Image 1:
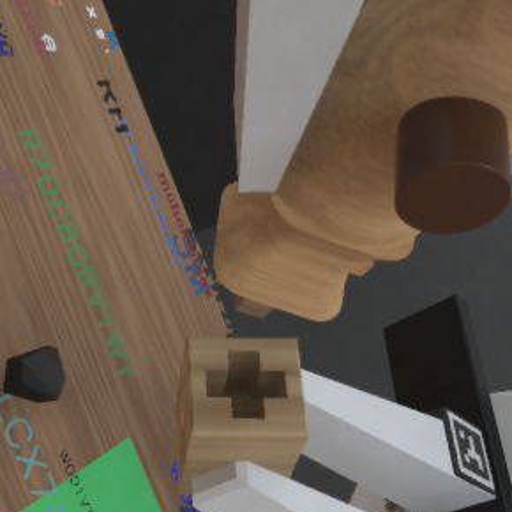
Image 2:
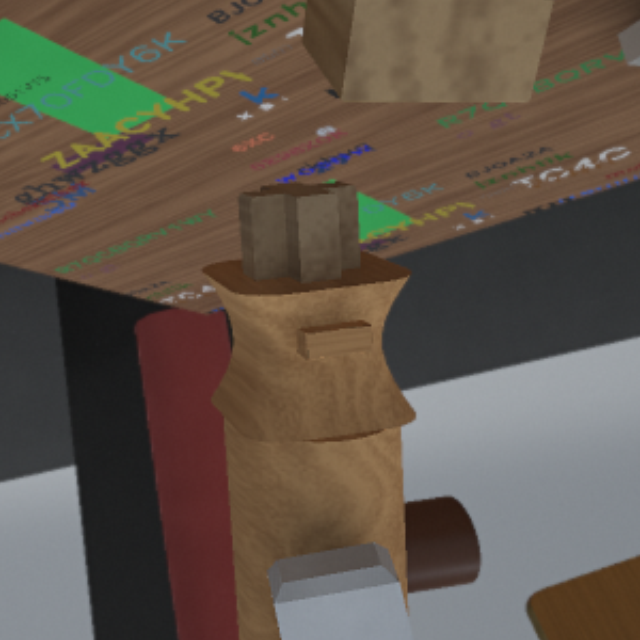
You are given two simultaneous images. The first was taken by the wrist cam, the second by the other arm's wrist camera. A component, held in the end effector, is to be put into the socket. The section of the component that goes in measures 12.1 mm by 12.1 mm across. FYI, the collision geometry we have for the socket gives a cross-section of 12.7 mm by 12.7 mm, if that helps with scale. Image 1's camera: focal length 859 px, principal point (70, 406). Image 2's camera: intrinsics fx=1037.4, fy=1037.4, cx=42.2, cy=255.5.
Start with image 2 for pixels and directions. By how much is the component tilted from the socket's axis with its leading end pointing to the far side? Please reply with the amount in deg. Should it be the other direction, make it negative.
16
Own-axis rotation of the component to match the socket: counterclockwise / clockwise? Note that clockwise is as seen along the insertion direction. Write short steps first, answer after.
Across its leading end, its midline runs from (246, 195) to (346, 183)
Matched to the socket, that would run from (244, 194) to (348, 184)
So it's rolled about 8° clockwise
Final answer: counterclockwise
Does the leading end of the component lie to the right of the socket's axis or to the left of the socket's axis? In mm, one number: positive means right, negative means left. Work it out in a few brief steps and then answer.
Leading end at (296, 189), socket at (406, 73)
Gap along the axis ≈ 13.6 mm
Pushed straight in, it lands at (311, 71)
Its miss has a component of 94.1 px left
Scale that way ≈ 9.96 px/mm
Offset = 94.1 / 9.96 = 9.4 mm
Final answer: -9.4
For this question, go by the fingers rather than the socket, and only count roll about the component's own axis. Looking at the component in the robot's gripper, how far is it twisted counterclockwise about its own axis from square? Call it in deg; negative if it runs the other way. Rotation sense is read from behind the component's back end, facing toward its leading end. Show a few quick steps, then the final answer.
Across its leading end, its midline runs from (246, 195) to (346, 183)
Square in the fingers, that would run from (244, 193) to (349, 184)
So it's rolled about 11° clockwise
Final answer: -11
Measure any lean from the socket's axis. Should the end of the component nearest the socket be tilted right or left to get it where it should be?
right
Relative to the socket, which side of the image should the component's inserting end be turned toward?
Right
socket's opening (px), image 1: (245, 383)
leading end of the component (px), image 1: (251, 282)
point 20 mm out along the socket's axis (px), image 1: (267, 309)
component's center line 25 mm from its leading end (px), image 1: (344, 182)
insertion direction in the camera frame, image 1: [0.03, 0.49, 0.87]
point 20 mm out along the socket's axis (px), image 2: (376, 242)
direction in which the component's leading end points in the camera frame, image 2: [-0.10, -0.98, -0.18]
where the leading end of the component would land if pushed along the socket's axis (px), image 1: (238, 333)
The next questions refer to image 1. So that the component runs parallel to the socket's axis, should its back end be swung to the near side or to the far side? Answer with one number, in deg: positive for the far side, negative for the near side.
1
